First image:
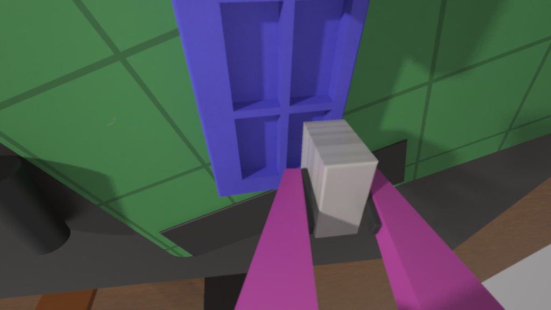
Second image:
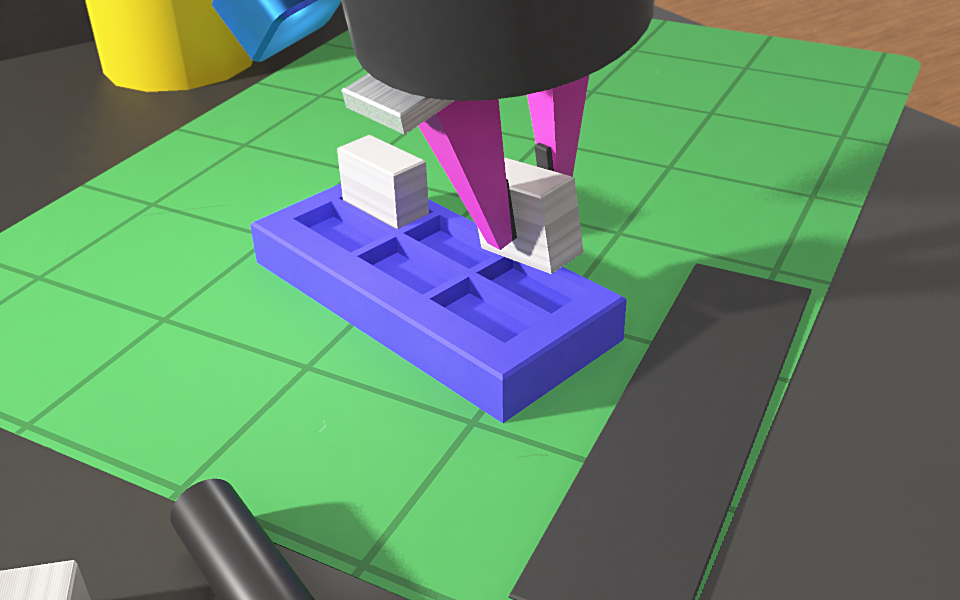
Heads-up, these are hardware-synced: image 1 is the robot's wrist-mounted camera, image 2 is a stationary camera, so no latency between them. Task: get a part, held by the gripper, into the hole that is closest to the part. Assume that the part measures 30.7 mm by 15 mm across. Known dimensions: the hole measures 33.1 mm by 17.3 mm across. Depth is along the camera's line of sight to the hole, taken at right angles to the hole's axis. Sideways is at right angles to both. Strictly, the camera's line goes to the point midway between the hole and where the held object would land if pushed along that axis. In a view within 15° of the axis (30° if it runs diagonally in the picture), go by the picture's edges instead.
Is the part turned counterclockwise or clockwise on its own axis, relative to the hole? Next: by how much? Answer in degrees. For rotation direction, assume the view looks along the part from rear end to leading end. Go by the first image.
0°

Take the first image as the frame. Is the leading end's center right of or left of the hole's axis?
right

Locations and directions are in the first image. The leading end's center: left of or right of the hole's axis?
right

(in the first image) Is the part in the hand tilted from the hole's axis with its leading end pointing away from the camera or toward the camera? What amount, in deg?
8° away

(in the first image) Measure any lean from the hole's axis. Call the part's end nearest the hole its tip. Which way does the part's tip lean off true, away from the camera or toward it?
Away

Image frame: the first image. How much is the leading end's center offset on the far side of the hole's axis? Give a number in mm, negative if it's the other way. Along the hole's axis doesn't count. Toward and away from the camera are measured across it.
-0.9
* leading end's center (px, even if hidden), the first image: (319, 154)
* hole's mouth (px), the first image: (306, 145)
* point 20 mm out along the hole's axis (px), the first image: (322, 179)
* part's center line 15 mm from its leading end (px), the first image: (331, 179)
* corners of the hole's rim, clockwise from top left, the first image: (288, 113), (332, 109), (321, 169), (285, 174)
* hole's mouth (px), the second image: (531, 281)
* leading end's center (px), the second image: (531, 251)
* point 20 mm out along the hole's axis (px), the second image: (531, 227)
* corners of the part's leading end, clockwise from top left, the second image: (484, 249), (513, 231), (580, 254), (551, 274)
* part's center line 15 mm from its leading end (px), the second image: (525, 210)
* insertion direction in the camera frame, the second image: [0.02, 0.82, 0.57]
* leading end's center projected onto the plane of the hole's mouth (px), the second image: (531, 276)
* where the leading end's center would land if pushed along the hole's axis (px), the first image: (312, 140)

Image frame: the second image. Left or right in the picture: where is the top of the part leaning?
Left

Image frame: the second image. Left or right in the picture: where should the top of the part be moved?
Right
